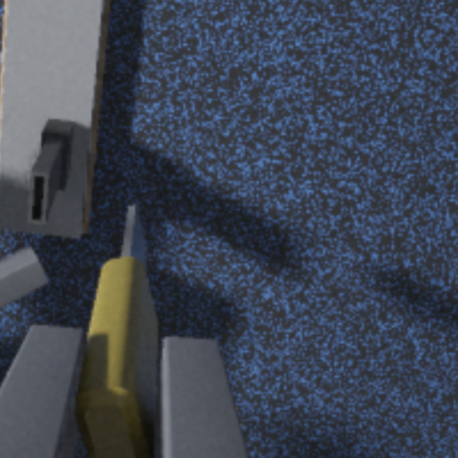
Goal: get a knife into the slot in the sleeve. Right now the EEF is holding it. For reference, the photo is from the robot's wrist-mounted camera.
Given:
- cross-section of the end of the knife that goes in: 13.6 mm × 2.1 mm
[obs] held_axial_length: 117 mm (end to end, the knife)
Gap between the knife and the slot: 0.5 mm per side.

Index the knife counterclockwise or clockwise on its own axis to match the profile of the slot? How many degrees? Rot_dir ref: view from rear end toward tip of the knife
Clockwise, 20°
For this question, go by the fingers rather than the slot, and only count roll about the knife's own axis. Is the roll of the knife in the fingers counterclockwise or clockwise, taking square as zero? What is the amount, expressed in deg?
Counterclockwise, 17°
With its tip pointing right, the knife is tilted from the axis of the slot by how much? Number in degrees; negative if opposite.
+1
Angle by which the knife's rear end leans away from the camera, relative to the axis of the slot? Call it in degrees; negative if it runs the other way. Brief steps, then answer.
If it were straight, the knife would be seen about 23° from end-on
It's seen about 18° from end-on
Its rear end leans 23 - 18 = 5° towards the camera, so its tip points away from the camera
Final answer: -5
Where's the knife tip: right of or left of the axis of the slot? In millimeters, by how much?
Right, 31.0 mm
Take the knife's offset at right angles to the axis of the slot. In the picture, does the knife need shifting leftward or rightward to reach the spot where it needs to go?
It needs shifting leftward.
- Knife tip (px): [138, 219]
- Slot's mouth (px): [38, 198]
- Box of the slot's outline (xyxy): [31, 175, 44, 220]
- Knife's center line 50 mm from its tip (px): [131, 283]
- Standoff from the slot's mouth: 3.3 mm
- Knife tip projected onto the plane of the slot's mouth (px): [138, 214]
